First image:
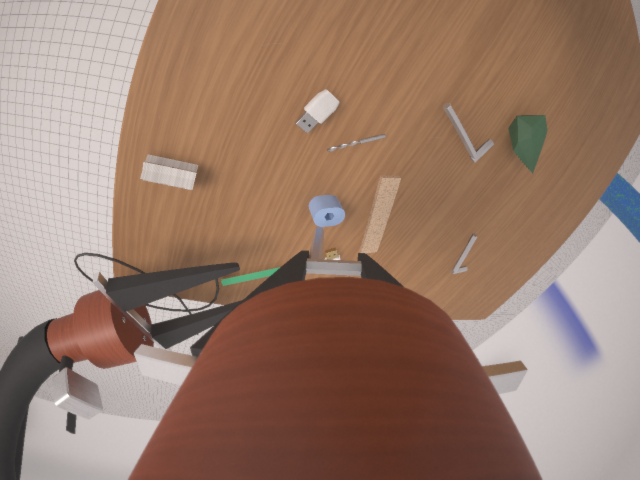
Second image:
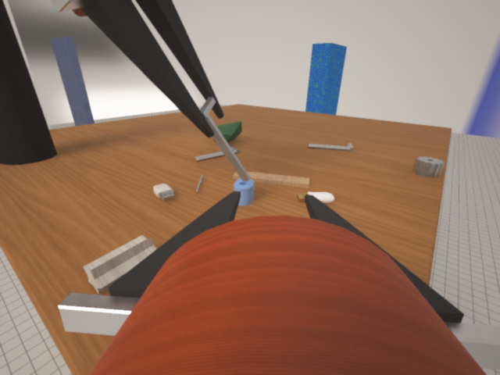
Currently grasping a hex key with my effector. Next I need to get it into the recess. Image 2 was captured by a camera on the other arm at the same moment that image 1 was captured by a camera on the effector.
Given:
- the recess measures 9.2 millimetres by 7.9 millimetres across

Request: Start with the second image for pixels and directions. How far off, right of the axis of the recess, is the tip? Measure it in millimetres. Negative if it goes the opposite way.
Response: 4
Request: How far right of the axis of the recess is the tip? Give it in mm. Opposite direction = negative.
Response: 4
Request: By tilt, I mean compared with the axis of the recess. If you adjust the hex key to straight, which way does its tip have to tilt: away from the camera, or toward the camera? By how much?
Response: Toward the camera, 12 degrees
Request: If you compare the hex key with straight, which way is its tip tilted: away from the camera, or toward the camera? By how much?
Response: Away from the camera, 12 degrees
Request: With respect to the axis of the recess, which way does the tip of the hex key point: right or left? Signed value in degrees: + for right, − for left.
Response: 29
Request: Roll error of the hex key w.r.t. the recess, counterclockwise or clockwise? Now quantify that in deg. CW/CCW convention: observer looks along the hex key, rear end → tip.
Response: Hard to tell from this view: somewhere between 22° clockwise and 8° counterclockwise. A closer look or another angle would help.
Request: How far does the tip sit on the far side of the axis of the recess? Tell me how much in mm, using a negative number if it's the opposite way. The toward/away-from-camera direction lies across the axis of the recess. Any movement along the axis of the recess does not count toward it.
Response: -12
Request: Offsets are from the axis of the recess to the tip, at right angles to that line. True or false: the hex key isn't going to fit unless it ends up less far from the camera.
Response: False
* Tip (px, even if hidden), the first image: (319, 231)
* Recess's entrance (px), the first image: (329, 216)
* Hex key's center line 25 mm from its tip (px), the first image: (318, 240)
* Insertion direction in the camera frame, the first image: [-0.22, -0.69, 0.69]
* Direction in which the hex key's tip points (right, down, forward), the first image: [0.08, -0.31, 0.95]
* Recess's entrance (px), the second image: (243, 183)
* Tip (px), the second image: (246, 179)
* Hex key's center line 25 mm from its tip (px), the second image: (234, 160)
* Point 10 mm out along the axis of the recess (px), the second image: (243, 174)
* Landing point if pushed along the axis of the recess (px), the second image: (246, 188)
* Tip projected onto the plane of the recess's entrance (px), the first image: (316, 223)
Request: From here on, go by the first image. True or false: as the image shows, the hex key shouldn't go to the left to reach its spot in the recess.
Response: True
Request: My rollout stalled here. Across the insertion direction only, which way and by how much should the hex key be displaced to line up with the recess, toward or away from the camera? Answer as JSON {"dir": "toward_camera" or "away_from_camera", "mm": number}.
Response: {"dir": "toward_camera", "mm": 2}
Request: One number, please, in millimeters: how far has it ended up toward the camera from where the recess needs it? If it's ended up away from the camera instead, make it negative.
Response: -2 mm
